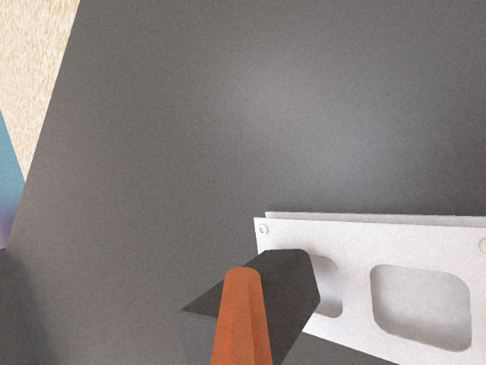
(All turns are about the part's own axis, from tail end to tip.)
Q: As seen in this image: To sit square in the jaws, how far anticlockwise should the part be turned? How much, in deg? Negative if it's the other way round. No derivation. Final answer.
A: -19.4

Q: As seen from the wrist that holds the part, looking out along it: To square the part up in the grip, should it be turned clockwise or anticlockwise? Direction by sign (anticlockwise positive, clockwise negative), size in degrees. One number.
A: -19.4
